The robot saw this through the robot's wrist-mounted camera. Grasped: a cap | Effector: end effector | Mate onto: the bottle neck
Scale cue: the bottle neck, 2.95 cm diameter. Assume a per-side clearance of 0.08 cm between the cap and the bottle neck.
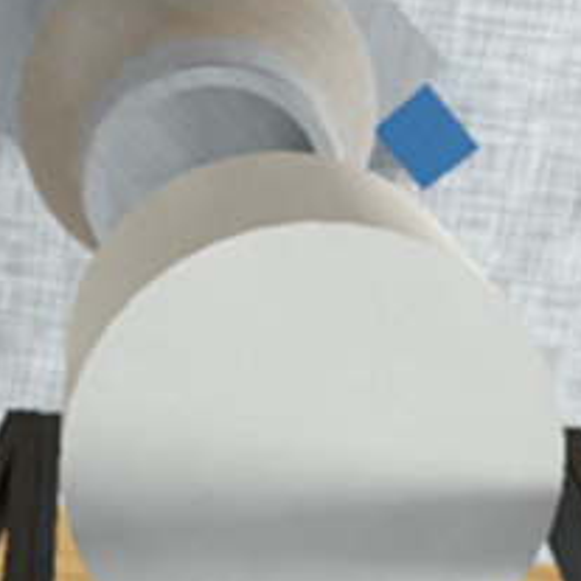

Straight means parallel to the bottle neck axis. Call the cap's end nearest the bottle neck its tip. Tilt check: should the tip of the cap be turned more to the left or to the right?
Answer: right

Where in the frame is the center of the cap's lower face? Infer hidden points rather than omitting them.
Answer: (274, 355)

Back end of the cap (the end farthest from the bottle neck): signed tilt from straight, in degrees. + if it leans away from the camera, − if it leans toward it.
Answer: -5°

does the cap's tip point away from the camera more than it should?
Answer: yes

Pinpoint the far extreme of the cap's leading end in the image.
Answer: (318, 543)

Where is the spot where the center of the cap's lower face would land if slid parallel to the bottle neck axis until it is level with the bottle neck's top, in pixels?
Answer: (232, 188)

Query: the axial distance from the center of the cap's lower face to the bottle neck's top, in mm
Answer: 41.4

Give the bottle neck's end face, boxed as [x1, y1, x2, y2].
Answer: [85, 67, 340, 308]

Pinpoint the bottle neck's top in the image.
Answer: (213, 190)

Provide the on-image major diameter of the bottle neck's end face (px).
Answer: 257

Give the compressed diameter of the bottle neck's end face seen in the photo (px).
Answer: 240

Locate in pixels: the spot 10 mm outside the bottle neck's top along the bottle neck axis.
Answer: (219, 223)

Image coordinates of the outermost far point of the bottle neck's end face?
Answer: (239, 305)
